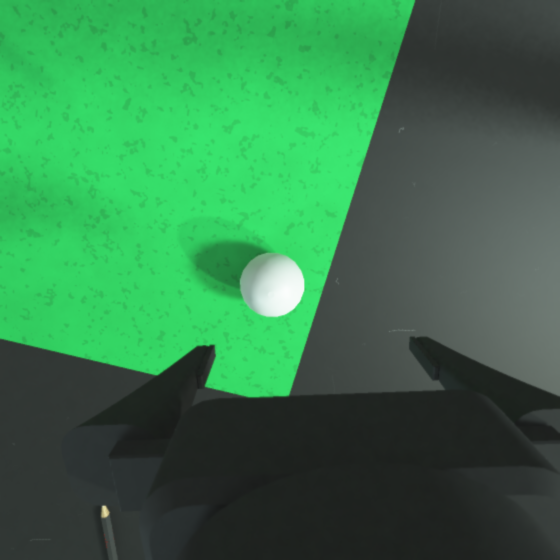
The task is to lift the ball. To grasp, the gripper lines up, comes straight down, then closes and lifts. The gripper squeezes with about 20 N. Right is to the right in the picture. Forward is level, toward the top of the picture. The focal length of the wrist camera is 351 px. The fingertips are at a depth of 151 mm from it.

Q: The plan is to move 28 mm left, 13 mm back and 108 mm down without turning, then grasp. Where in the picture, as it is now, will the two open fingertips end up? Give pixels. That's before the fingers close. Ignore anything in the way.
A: (204, 297) and (317, 292)

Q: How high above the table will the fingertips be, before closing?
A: 44 mm

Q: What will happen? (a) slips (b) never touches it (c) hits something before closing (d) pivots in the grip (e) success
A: a

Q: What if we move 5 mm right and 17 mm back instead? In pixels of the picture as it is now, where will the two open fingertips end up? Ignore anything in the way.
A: (228, 384) and (415, 377)

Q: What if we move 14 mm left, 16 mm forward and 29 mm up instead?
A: (157, 347) and (403, 337)

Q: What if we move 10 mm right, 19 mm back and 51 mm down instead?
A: (249, 338) and (391, 332)

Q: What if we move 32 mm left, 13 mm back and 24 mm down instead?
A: (163, 350) and (326, 344)

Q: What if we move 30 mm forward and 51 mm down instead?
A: (229, 256) and (381, 250)

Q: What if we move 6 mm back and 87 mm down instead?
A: (239, 298) and (362, 293)

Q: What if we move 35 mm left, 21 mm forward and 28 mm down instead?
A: (151, 285) and (320, 277)

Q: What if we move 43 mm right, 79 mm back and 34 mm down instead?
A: (306, 445) and (449, 440)
